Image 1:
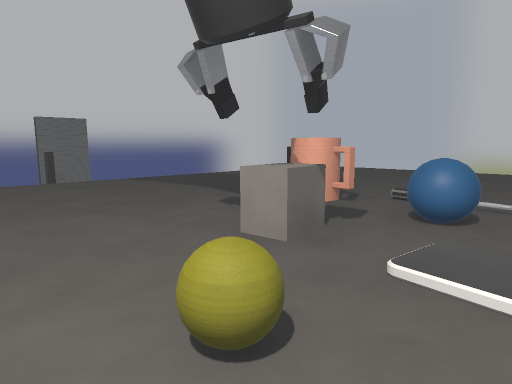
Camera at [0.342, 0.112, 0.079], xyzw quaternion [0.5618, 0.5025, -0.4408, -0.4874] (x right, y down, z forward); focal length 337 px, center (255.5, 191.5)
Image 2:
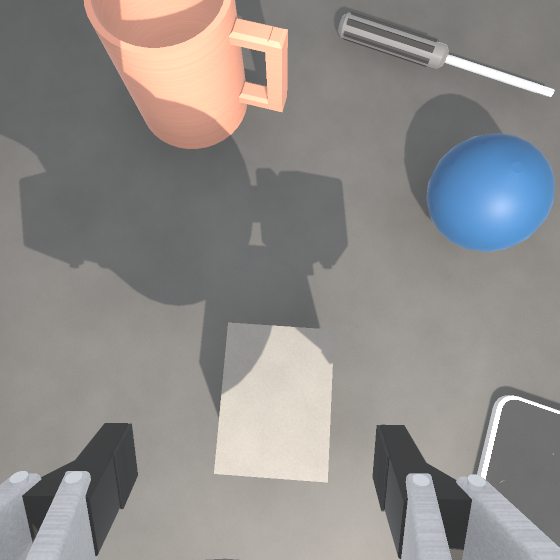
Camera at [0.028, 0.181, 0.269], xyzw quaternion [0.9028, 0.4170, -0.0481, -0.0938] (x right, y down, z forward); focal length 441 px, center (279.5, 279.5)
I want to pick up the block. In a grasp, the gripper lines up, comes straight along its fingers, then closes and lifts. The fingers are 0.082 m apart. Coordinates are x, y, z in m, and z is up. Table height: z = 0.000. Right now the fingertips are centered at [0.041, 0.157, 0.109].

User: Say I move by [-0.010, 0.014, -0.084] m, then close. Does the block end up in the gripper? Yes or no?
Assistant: Yes

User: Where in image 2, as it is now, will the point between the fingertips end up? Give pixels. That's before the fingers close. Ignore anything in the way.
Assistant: [272, 392]

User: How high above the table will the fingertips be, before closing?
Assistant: 0.025 m

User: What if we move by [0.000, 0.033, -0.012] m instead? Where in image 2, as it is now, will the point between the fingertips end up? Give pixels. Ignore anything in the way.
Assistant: [323, 385]

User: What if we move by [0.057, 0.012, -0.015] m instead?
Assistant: [385, 549]

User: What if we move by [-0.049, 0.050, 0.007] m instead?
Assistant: [273, 250]

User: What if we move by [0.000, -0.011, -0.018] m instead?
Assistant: [236, 461]
